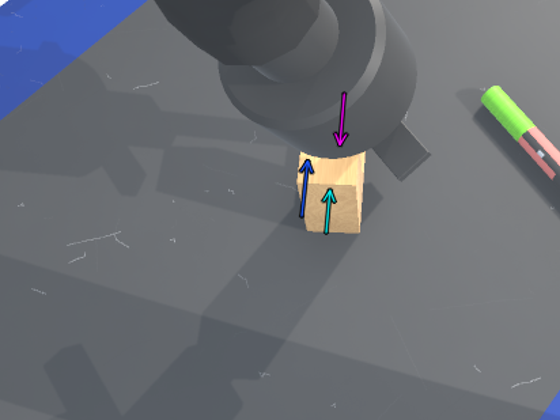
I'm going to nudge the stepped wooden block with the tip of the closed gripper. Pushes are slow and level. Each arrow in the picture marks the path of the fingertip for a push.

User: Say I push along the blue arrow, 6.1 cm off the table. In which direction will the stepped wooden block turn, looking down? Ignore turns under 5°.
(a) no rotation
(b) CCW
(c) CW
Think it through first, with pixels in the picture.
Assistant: The push goes from (301, 216) to (307, 160).
In the picture, it goes mostly up.
The center of mass is at (334, 177). Projected to the push's height, it's at (330, 152).
The push's line passes left of the center of mass.
Pushing up, left of the center of mass, turns it clockwise.
Answer: c
